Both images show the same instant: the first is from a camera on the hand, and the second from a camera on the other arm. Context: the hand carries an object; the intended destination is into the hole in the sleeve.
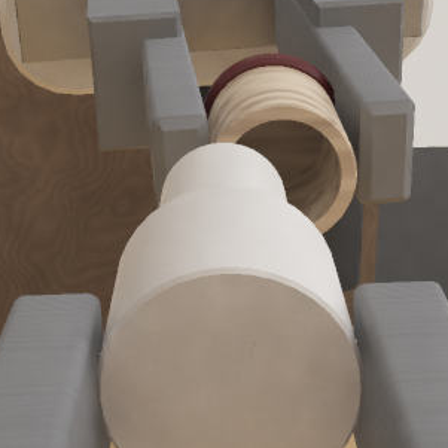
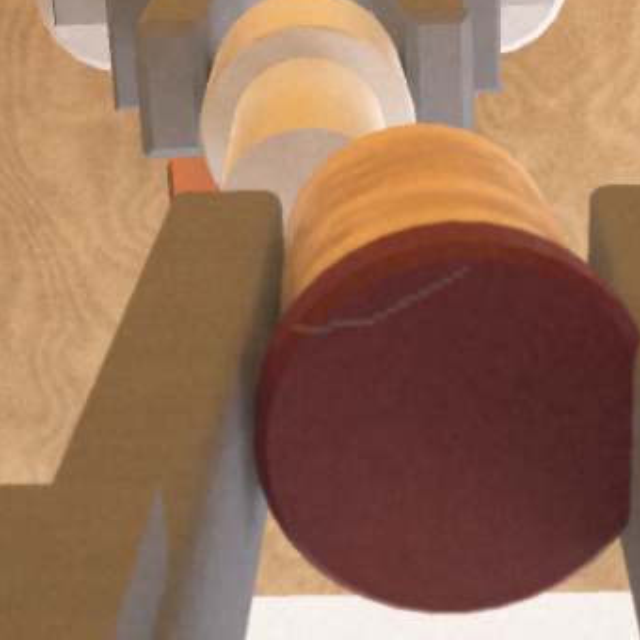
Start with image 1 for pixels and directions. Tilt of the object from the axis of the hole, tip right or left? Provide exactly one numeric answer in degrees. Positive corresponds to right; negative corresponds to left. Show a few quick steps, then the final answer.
Tip at [223, 202]
50 mm back along its center line: [228, 350]
If it were straight, that would be at [228, 350]
The difference has a component of 0.0 px left
At about 8.79 px/mm, that's 0.0 / 8.79 = 0.0 mm
Its tail end leans asin(0.0 / 50) = 0° that way
So: 0

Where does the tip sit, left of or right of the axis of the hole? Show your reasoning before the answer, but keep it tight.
Tip at [223, 202], hole at [282, 177]
Gap along the axis ≈ 15.8 mm
Pushed straight in, it lands at [222, 171]
Its miss has a component of 58.9 px left
Scale that way ≈ 5.79 px/mm
Offset = 58.9 / 5.79 = 10.2 mm
So: Left

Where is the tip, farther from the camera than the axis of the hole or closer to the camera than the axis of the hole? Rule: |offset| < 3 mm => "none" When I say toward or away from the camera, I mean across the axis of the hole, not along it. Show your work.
Tip at [223, 202], hole at [282, 177]
Gap along the axis ≈ 15.8 mm
Pushed straight in, it lands at [222, 171]
Its miss has a component of 12.7 px closer to the camera
Scale that way ≈ 5.5 px/mm
Offset = 12.7 / 5.5 = 2.3 mm
So: none
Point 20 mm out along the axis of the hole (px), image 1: [290, 217]
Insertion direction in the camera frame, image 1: [0.00, -0.35, 0.94]
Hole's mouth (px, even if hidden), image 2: [418, 252]
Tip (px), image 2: [310, 216]
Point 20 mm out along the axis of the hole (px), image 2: [403, 186]
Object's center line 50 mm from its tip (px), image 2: [308, 98]
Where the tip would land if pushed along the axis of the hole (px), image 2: [311, 272]

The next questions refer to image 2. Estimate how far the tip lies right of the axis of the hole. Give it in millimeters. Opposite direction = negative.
-10.4
